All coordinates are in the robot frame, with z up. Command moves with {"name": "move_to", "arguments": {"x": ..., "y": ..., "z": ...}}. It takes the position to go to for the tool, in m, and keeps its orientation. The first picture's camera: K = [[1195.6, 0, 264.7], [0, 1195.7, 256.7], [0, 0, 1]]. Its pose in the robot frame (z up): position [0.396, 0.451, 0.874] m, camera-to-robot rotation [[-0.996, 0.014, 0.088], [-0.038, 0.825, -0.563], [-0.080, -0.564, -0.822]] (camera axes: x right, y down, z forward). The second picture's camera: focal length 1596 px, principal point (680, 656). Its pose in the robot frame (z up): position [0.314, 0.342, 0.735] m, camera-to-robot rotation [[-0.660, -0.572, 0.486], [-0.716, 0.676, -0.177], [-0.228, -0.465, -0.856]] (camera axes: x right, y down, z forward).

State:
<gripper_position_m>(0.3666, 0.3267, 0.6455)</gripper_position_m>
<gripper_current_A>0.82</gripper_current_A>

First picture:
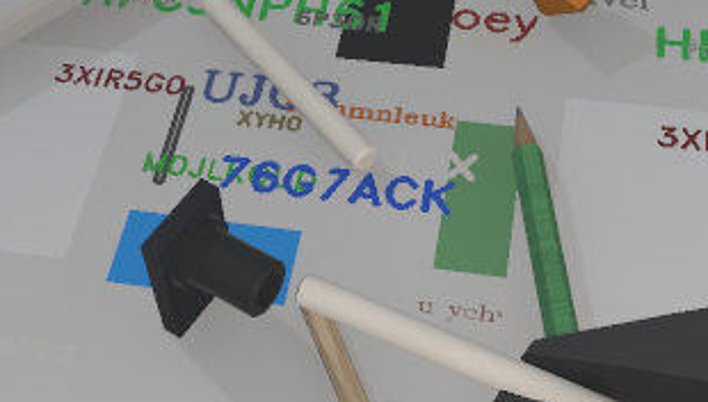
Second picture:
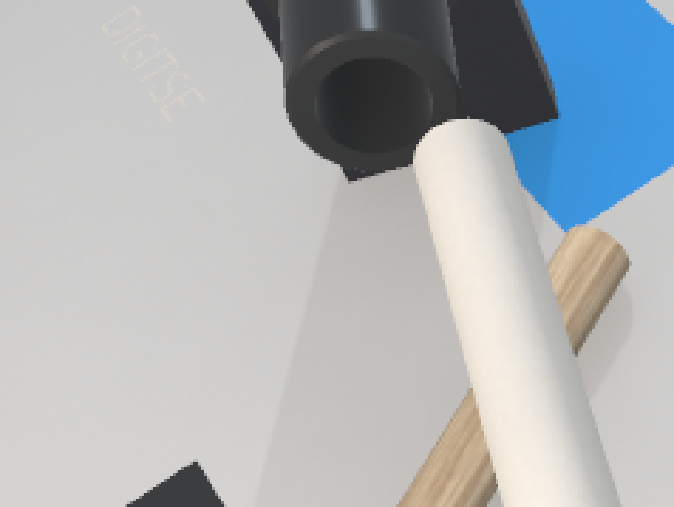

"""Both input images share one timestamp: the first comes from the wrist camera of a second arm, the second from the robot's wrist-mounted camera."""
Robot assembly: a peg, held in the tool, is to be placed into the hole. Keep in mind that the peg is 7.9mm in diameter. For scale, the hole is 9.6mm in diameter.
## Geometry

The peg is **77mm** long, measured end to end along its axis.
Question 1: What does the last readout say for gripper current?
0.82 A
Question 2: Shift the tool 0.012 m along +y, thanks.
{"name": "move_to", "arguments": {"x": 0.3666, "y": 0.3387, "z": 0.6455}}
